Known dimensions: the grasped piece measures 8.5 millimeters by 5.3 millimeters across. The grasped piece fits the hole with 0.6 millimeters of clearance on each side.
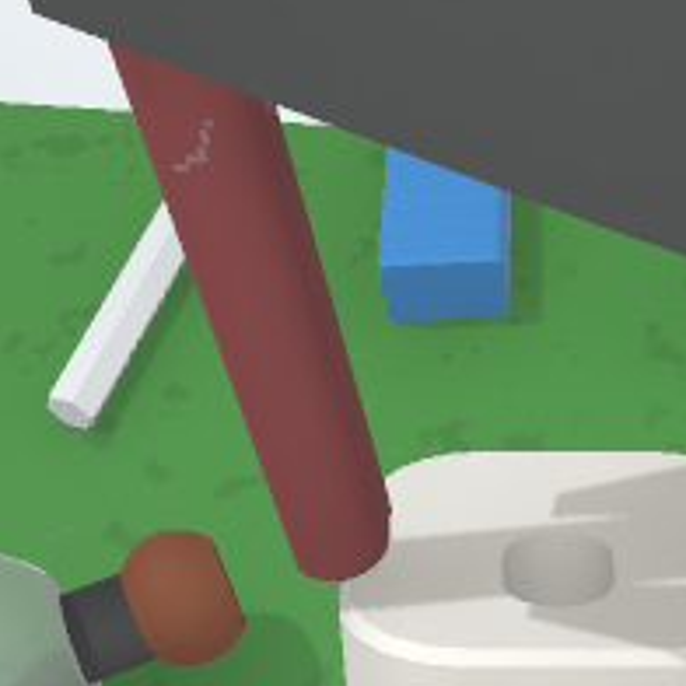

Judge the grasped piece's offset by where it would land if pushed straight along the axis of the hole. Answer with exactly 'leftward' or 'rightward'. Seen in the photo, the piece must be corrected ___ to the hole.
rightward
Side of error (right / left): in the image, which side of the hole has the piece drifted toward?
Left
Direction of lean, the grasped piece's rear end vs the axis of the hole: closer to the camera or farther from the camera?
Closer
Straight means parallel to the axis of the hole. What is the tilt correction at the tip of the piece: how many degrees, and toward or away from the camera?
10.7° toward the camera
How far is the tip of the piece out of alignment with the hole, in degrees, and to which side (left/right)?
9.6 degrees, right
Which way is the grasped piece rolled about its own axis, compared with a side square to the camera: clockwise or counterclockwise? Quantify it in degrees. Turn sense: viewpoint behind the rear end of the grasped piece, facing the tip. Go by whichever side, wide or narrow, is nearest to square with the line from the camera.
14.2° clockwise
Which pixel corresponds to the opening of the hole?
(558, 567)
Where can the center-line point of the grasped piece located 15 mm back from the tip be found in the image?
(266, 293)
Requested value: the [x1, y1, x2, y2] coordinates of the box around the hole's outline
[501, 531, 614, 606]
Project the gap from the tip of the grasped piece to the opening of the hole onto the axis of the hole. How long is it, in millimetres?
3 mm
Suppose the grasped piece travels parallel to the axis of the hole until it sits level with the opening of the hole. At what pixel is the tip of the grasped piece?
(349, 579)
